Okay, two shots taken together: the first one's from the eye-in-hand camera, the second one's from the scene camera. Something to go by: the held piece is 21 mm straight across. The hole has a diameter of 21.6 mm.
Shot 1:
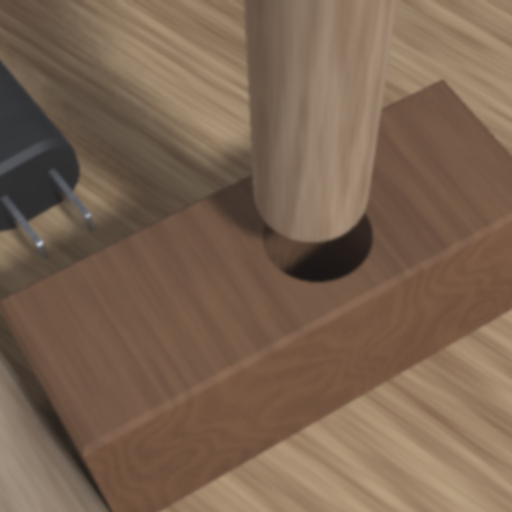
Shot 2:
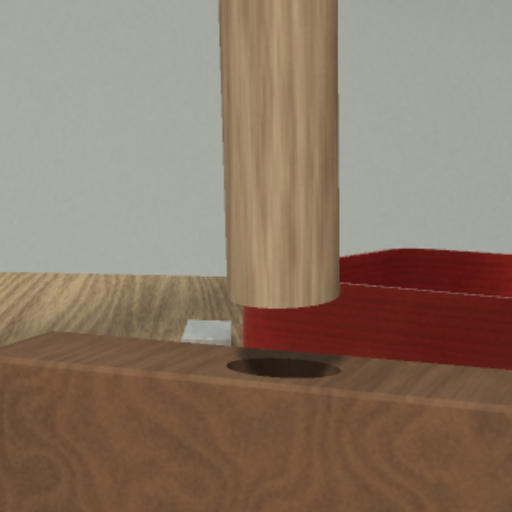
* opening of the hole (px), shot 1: (318, 235)
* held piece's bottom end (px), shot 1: (311, 190)
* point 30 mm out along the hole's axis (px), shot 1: (315, 134)
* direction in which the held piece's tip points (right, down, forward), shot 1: [-0.04, 0.34, 0.94]
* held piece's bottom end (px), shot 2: (283, 294)
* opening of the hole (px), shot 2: (283, 367)
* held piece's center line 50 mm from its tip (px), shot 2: (277, 29)
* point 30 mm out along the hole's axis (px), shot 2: (290, 212)
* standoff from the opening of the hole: 14.1 mm
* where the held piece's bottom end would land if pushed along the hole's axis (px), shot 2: (279, 366)
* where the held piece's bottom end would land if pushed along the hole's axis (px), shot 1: (312, 235)
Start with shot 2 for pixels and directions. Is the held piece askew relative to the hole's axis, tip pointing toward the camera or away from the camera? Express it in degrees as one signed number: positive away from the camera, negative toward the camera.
7
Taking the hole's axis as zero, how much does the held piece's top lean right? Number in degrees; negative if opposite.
-4
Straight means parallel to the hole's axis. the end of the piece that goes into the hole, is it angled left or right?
right
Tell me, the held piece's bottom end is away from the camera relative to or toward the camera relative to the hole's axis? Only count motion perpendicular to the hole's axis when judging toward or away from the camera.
away
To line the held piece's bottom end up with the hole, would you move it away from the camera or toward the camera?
toward
